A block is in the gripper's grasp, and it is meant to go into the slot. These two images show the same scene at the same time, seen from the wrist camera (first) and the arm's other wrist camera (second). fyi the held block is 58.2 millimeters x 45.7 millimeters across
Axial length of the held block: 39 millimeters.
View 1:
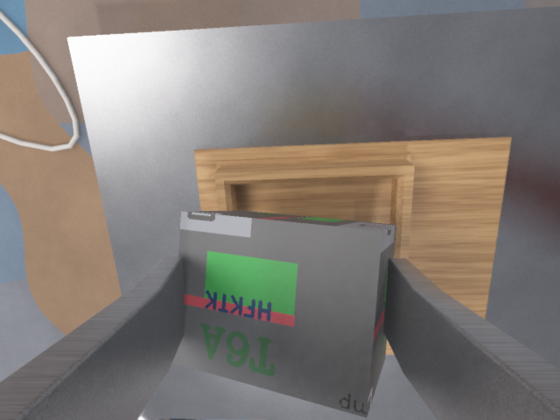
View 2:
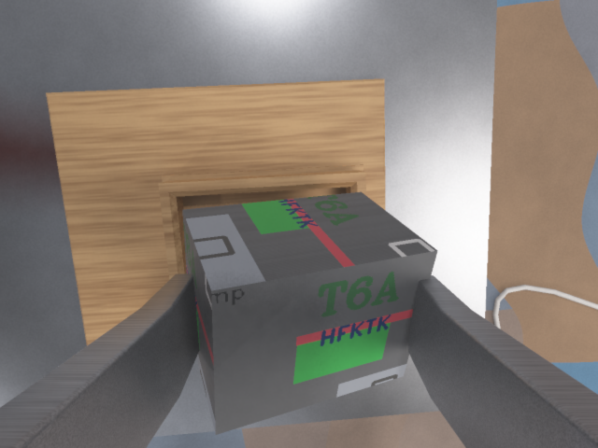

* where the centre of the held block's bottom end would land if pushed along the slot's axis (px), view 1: (307, 256)
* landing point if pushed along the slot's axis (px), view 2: (275, 248)
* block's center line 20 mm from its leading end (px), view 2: (299, 298)
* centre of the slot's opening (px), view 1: (314, 245)
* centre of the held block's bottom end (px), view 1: (308, 279)
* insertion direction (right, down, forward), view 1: [0.06, -0.32, 0.94]
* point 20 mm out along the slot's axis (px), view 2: (268, 277)
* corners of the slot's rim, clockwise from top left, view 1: (229, 185), (399, 180), (392, 300), (240, 302)

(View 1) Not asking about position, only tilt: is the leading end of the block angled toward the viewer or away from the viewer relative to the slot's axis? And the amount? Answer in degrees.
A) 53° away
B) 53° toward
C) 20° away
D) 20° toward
C

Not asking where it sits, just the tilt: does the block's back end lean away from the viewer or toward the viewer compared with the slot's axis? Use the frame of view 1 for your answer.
toward
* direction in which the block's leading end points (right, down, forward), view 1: [0.38, 0.00, 0.93]

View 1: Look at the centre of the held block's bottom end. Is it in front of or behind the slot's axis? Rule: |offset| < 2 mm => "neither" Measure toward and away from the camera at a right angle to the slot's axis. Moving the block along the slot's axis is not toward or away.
behind
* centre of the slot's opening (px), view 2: (269, 261)
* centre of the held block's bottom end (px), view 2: (276, 262)

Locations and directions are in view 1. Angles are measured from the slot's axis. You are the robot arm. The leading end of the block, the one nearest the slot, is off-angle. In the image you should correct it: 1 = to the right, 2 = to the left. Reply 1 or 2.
2

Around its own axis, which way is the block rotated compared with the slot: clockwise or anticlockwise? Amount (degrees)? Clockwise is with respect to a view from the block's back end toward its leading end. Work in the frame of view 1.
3° clockwise
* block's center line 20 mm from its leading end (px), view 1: (289, 290)

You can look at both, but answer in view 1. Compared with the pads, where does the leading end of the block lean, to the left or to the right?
right
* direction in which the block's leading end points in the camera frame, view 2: [-0.38, -0.45, 0.80]

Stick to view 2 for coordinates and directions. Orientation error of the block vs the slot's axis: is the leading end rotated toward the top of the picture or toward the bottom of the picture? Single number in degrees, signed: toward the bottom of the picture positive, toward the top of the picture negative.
-17

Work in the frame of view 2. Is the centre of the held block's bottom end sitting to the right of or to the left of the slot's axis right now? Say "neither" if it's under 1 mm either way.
right

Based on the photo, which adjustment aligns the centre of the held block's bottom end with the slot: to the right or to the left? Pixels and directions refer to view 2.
left
